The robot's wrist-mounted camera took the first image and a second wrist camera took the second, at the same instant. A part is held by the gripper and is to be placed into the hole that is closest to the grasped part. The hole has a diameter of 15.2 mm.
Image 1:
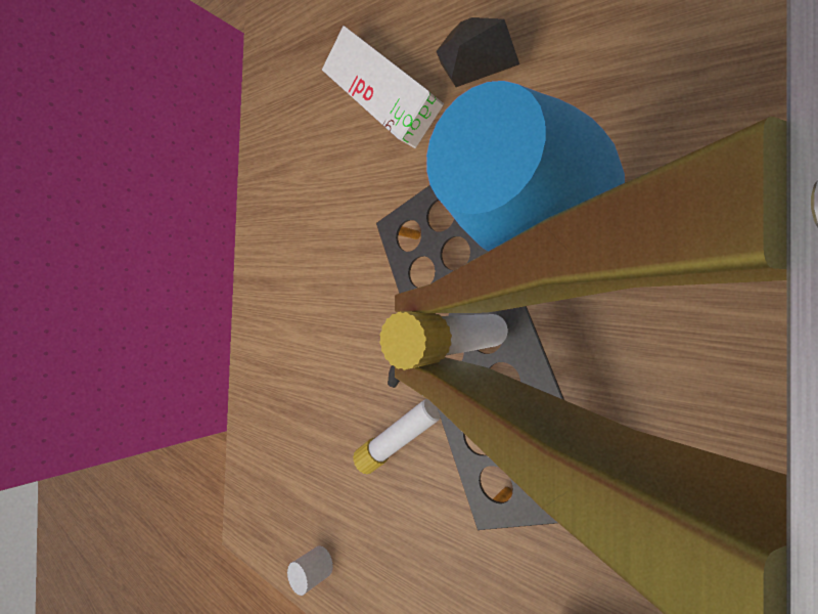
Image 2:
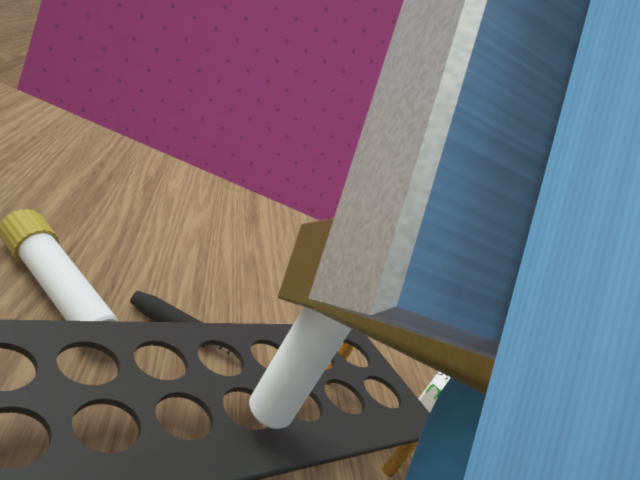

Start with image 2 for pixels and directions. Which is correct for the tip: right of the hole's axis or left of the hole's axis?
right
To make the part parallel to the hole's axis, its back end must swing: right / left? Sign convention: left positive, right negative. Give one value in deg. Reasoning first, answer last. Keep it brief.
Tip at (269, 411)
30 mm back along its center line: (322, 326)
If it were straight, that would be at (322, 326)
The difference has a component of 0.0 px right
At about 4.08 px/mm, that's 0.0 / 4.08 = 0.0 mm
Its back end leans asin(0.0 / 30) = 0° that way
=> 0
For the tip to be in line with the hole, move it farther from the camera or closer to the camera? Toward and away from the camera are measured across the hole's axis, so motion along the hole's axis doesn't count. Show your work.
Image 2: tip at (269, 411), hole at (248, 407)
Image 1: tip at (493, 330), hole at (485, 336)
Let g be the gap along the axis, d the offset away from image 2's camera, and s the offset to the right in image 2
s ≈ 5.5 mm
In image 2 it looks 2.0 mm out along the axis: 0.77 g + 0.64 d - 0.02 s = 2.0
In image 1 it looks -1.9 mm across the axis (down is positive): -0.61 d - 0.79 s = -1.9
Solving: g = 6.1 mm, d = -4.0 mm
=> farther
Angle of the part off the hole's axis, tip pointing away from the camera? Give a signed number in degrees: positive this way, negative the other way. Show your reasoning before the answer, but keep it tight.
If it were straight, the part would be seen about 51° from end-on
It's seen about 51° from end-on
Its back end leans 51 - 51 = 0°
=> 0
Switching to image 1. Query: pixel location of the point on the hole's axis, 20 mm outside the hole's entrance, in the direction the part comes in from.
(463, 339)
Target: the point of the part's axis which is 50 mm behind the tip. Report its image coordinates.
(423, 338)
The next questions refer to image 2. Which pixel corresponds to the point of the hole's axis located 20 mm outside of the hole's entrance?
(279, 354)
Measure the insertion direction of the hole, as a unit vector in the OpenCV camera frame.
[-0.46, 0.81, 0.35]
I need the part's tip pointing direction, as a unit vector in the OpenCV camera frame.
[-0.46, 0.81, 0.35]
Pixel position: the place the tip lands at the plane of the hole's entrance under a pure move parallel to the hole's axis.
(260, 426)
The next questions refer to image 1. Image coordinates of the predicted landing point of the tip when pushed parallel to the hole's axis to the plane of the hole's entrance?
(499, 329)
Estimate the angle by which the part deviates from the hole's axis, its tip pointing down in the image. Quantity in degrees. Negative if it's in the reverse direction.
0
